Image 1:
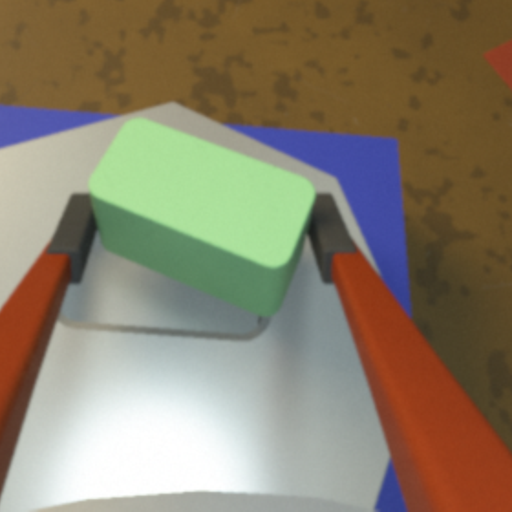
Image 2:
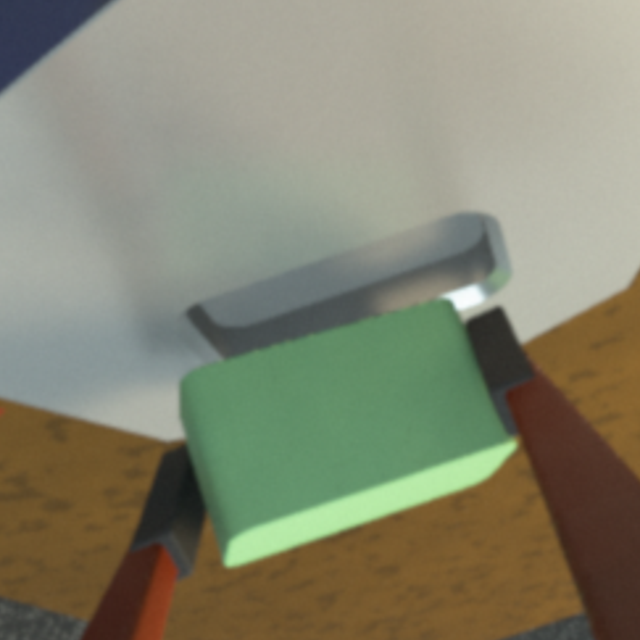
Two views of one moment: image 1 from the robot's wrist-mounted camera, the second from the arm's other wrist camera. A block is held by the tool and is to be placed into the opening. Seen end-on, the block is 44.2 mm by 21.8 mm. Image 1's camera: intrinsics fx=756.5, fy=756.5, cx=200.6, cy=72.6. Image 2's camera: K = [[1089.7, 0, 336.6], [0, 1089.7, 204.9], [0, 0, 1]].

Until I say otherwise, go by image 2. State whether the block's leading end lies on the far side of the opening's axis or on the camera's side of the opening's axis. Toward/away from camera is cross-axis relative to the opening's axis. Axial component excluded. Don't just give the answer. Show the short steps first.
Image 2: leading end at (315, 357), opening at (348, 301)
Image 1: leading end at (201, 242), opening at (163, 271)
Let g be the gap along the axis, d the offset away from image 2's camera, and s the offset to the right in image 2
s ≈ -7.1 mm
In image 2 it looks 7.1 mm out along the axis: 0.87 g + 0.48 d + 0.01 s = 7.1
In image 1 it looks 7.3 mm out along the axis: 0.27 g + 0.96 d + 0.12 s = 7.3
Solving: g = 4.2 mm, d = 7.3 mm
Final answer: Far side
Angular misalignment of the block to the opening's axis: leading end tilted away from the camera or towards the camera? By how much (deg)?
Towards, 9°
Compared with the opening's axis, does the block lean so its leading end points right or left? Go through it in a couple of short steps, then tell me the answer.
Leading end at (315, 357)
20 mm back along its center line: (360, 478)
If it were straight, that would be at (344, 476)
The difference has a component of 14.0 px right
At about 6.78 px/mm, that's 14.0 / 6.78 = 2.1 mm
Its tail end leans asin(2.1 / 20) = 6° that way, so its leading end points left
Final answer: Left
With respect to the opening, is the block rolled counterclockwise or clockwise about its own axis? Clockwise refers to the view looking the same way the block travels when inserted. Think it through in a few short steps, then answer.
Across its leading end, its midline runs from (178, 397) to (442, 320)
Matched to the opening, that would run from (187, 411) to (445, 302)
So it's rolled about 21° clockwise
Final answer: Clockwise
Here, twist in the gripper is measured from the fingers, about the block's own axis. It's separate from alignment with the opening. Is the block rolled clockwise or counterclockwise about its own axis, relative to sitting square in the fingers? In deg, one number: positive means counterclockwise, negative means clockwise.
-24
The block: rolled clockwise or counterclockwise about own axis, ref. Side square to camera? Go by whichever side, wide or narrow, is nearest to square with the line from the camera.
Clockwise
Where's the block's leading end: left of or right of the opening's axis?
Left
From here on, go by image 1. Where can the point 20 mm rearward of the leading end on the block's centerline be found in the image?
(201, 197)
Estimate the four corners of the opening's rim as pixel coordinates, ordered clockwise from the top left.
(69, 212), (265, 228), (263, 333), (53, 317)
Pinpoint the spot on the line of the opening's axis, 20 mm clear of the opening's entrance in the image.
(166, 245)
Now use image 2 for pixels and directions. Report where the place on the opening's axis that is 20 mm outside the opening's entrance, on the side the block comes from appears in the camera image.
(381, 419)
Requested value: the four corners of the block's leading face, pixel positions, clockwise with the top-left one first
(179, 371), (458, 291), (428, 345), (177, 420)
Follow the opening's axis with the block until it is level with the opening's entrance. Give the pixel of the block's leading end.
(310, 335)
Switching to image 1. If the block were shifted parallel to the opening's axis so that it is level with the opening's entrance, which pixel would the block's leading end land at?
(200, 247)
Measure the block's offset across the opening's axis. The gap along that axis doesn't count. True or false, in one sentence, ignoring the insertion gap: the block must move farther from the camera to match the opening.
False, it must not move farther from the camera.
